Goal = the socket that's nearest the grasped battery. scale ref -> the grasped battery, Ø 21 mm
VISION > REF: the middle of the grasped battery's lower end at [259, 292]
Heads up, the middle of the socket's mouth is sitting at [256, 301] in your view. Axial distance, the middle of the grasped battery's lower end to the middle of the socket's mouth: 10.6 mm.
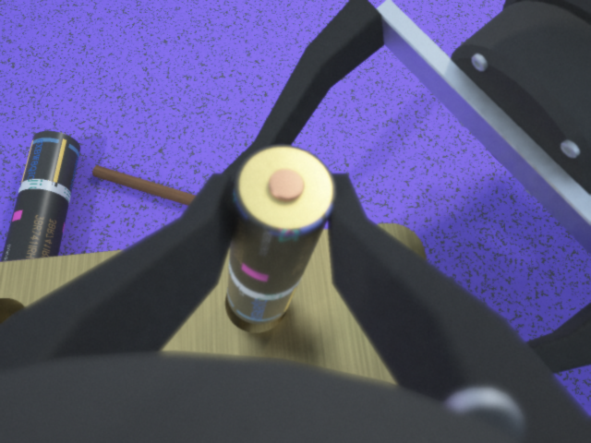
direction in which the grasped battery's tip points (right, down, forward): [-0.15, 0.44, 0.89]
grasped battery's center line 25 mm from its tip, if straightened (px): [253, 265]
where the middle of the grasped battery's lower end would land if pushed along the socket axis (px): [261, 302]
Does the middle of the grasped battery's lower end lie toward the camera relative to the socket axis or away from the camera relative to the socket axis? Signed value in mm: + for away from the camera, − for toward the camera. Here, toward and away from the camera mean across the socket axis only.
-0.8
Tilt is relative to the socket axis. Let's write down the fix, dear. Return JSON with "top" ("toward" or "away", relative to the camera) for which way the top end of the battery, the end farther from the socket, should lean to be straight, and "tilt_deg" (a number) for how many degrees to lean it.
{"top": "away", "tilt_deg": 2}
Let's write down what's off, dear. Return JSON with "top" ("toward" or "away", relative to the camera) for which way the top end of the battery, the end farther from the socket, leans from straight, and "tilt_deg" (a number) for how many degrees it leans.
{"top": "toward", "tilt_deg": 2}
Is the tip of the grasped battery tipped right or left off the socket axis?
left
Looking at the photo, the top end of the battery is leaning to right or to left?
right
